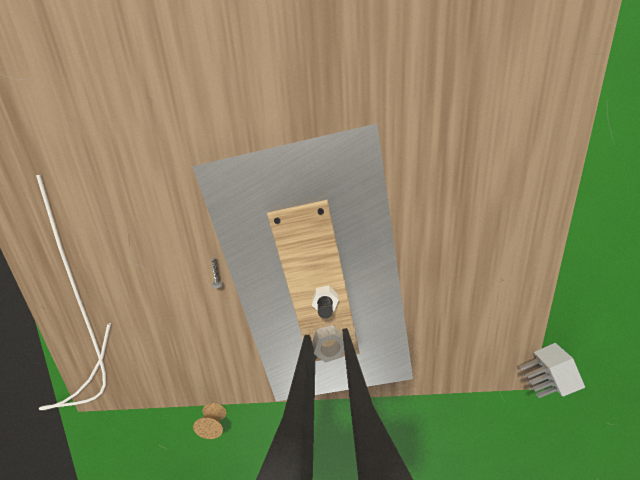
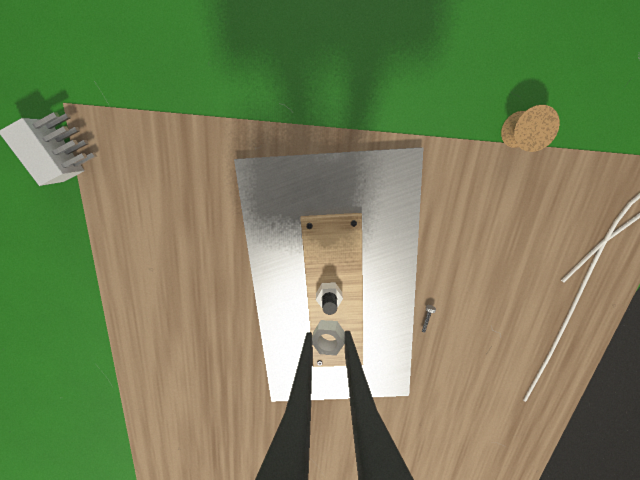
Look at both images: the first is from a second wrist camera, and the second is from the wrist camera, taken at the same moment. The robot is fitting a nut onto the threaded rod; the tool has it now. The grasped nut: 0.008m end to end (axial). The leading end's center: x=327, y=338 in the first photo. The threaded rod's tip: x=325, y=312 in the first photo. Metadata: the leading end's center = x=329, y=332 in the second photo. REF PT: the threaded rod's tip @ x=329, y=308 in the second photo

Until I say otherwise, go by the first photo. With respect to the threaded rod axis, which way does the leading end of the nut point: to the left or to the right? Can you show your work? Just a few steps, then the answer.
Leading end at x=327, y=338
10 mm back along its center line: x=331, y=350
If it were straight, that would be at x=327, y=351
The difference has a component of 3.4 px to the right
At about 1.9 px/mm, that's 3.4 / 1.9 = 1.8 mm
Its rear end leans asin(1.8 / 10) = 10° that way, so its leading end points to the left
So: Left
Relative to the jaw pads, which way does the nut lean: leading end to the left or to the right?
Left
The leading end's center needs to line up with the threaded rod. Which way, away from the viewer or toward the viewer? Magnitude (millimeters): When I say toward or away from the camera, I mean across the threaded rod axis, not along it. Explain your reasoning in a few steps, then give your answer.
The first photo: leading end at x=327, y=338, threaded rod at x=325, y=312
The second photo: leading end at x=329, y=332, threaded rod at x=329, y=308
Let g be the gap along the axis, d the offset away from the first photo's camera, and s the offset to the right in the first photo
s ≈ 0.8 mm
In the first photo it looks 14.1 mm out along the axis: 0.56 g + 0.83 d = 14.1
In the second photo it looks 12.8 mm out along the axis: 0.55 g - 0.82 d - 0.15 s = 12.8
Solving: g = 24.3 mm, d = 0.6 mm
So: 0.6 mm toward
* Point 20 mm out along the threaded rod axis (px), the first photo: x=325, y=332
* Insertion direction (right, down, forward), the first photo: [0.00, -0.34, 0.94]
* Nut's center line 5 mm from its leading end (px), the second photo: x=328, y=338
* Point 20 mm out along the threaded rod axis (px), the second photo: x=330, y=328
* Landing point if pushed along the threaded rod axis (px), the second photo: x=328, y=307
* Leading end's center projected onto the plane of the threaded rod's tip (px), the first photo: x=326, y=313
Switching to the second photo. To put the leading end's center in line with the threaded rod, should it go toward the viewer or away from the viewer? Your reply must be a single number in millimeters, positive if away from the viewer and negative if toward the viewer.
+0.7
